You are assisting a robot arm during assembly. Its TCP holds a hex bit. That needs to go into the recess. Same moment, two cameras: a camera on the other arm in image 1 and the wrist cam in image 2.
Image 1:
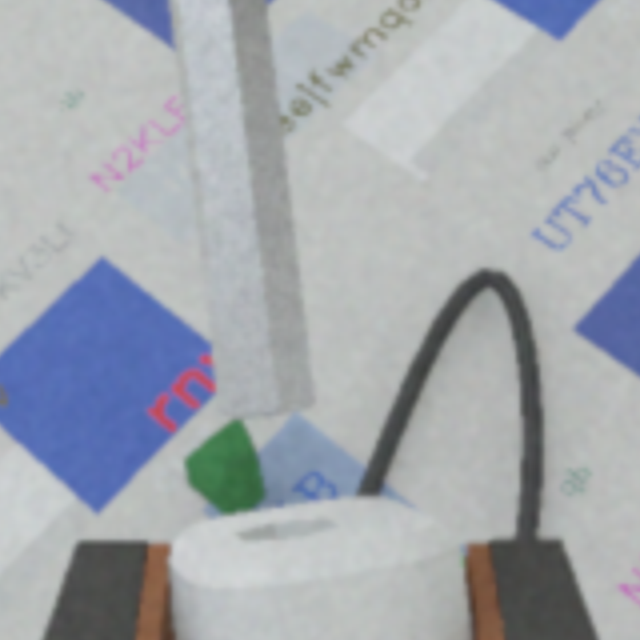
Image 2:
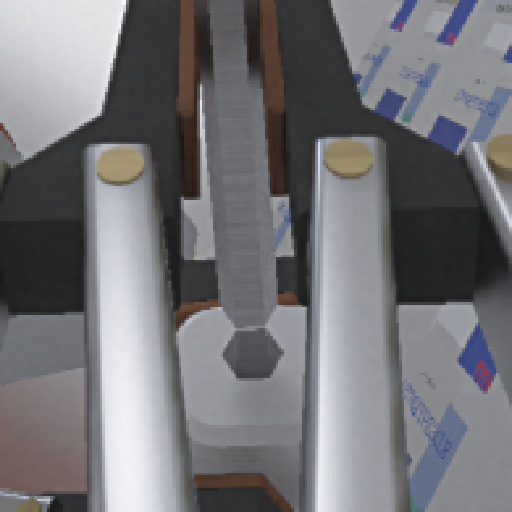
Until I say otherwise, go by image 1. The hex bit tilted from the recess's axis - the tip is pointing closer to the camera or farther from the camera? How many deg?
0°

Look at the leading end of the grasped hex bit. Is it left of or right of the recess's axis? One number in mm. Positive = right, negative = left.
-0.3

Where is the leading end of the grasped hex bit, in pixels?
(267, 412)

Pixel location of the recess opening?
(286, 529)

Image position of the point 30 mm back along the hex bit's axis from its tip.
(221, 29)

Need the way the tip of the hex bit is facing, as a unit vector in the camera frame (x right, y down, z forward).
[0.12, 0.99, -0.03]

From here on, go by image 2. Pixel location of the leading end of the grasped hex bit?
(249, 307)

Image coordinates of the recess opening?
(252, 353)

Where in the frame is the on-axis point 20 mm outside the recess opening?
(245, 253)

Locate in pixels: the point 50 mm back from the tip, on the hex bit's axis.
(227, 20)

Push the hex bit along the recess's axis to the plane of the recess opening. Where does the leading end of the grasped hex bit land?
(252, 351)

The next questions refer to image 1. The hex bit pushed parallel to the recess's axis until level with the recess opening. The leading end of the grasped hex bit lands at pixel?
(282, 530)
